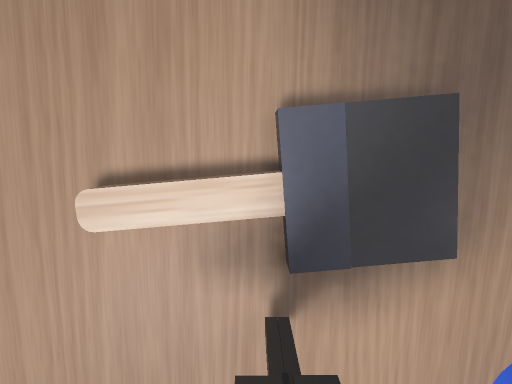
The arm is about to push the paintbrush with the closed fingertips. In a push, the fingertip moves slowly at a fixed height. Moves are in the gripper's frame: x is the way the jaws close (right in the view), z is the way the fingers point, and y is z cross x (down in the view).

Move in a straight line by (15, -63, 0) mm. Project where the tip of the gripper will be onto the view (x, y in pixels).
(313, 186)

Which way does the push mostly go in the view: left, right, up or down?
up

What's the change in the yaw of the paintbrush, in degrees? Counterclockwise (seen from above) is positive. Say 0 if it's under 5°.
0

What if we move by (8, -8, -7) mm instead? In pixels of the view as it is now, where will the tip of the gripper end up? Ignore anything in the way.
(296, 318)

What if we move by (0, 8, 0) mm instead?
(276, 342)

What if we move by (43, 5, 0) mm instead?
(371, 336)
